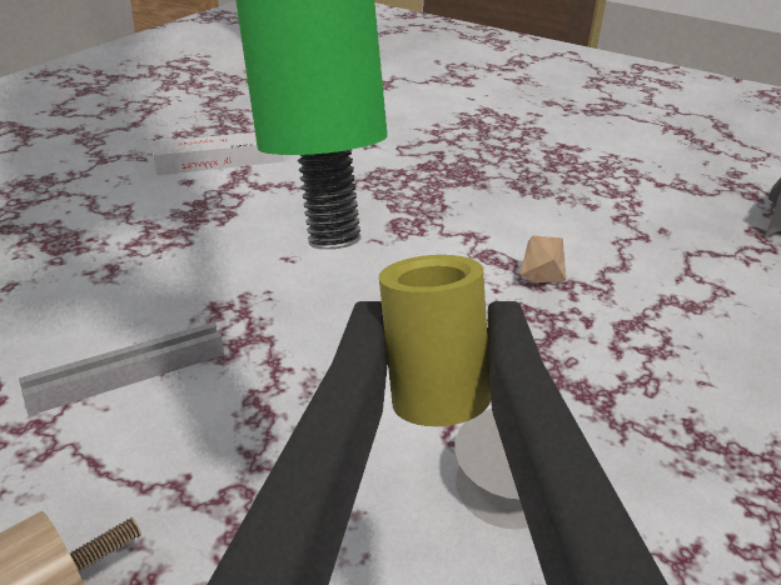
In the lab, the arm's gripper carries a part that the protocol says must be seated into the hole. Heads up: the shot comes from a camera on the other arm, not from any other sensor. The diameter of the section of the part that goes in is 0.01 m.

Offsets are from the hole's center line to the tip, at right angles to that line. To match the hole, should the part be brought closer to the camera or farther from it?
Closer
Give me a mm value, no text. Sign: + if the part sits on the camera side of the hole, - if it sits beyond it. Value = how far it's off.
-16.0
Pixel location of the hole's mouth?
[431, 272]
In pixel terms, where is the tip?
[335, 241]
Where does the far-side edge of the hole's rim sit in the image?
[427, 261]
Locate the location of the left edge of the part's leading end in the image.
[309, 244]
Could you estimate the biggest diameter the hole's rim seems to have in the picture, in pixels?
68 px
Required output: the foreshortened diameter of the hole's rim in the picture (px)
24 px
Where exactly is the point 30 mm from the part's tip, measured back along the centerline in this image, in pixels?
[315, 75]
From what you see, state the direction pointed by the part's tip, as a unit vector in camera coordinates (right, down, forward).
[0.07, 0.95, 0.31]
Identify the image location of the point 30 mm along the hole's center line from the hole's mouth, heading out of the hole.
[416, 89]
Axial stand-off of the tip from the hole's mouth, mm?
2.0 mm
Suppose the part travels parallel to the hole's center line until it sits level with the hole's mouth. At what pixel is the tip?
[336, 251]
